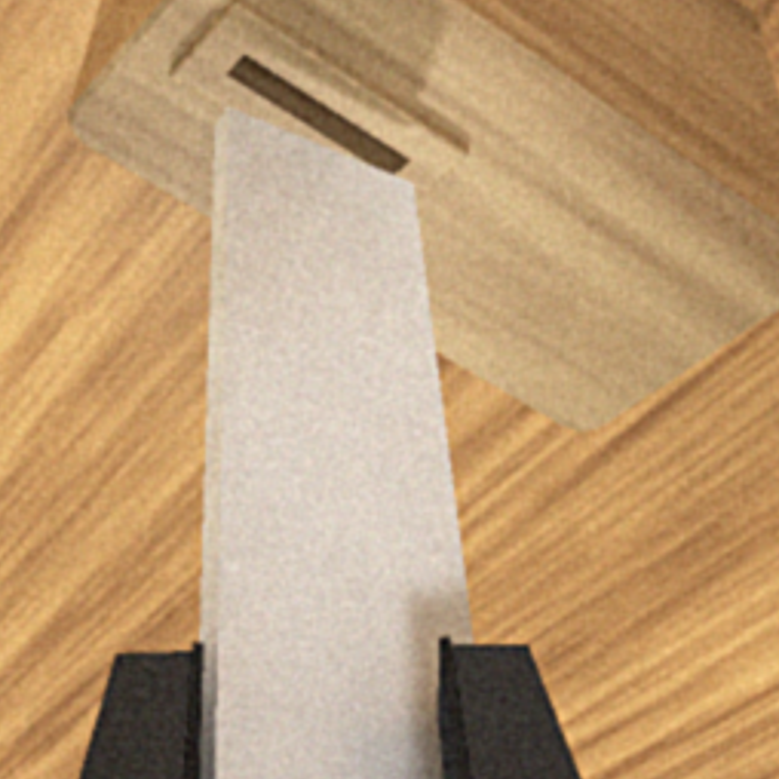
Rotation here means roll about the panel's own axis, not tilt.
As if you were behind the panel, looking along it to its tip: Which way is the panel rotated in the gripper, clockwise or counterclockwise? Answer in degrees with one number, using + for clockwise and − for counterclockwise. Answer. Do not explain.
30
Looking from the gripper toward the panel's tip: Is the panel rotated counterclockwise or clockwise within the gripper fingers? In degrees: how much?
Clockwise, 30°
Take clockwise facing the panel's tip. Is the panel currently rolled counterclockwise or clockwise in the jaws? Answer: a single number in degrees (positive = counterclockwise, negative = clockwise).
30
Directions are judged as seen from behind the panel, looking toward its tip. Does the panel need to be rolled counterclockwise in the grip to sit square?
Yes
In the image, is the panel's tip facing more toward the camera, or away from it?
Away
